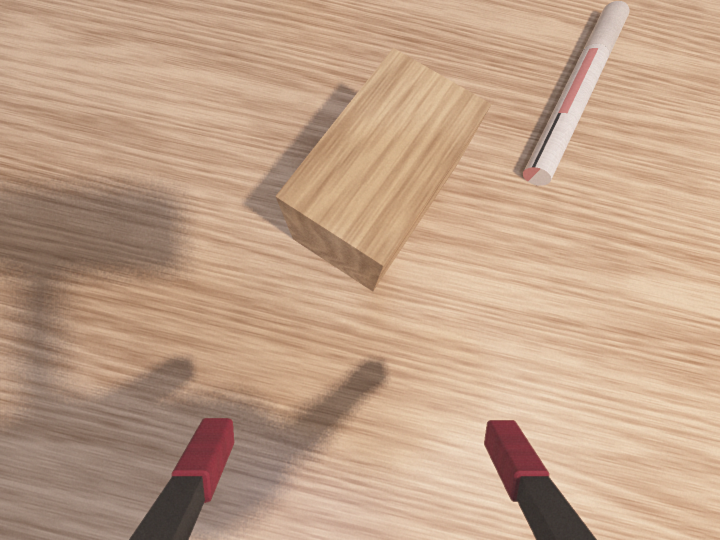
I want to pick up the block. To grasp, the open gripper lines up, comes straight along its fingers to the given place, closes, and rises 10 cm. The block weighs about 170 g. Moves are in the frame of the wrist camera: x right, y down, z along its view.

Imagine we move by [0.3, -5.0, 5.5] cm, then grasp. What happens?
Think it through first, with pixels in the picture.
Open fingertips: [280, 270] and [451, 274]
Their height above the table: 3.5 cm
Way in: clear.
The fingers overlap it by 1.0 cm from their tips.
They meet a corner or a slope.
That's too steep for friction to hold.
Answer: It slips out as the fingers close.

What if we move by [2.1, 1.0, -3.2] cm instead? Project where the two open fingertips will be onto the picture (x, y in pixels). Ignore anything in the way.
[281, 534] and [621, 533]

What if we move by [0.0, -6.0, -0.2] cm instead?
[231, 238] and [486, 244]

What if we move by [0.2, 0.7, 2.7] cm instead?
[264, 418] and [467, 420]
